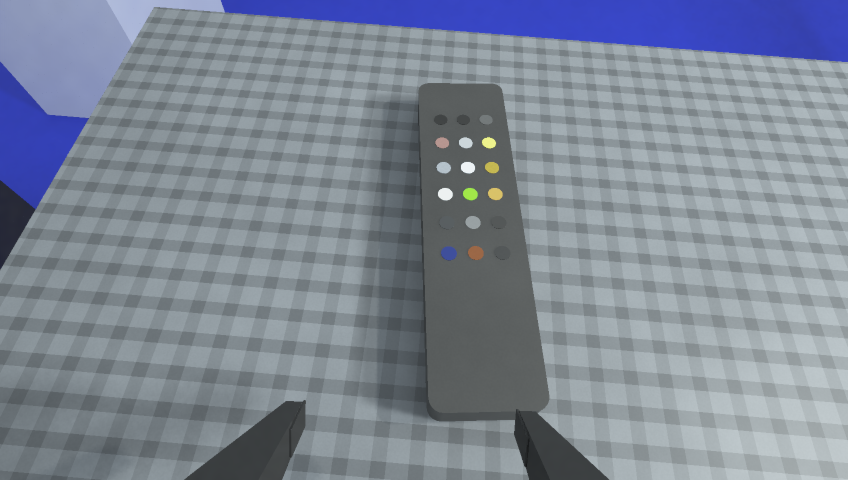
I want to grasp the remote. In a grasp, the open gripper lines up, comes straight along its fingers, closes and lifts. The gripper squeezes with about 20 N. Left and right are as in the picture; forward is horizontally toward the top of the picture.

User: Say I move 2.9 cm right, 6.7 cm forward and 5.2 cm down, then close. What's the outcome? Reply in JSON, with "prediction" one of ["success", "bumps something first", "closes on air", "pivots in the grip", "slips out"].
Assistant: {"prediction": "success"}

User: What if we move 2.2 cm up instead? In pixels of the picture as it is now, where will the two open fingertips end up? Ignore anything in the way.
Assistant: [289, 395] and [532, 406]
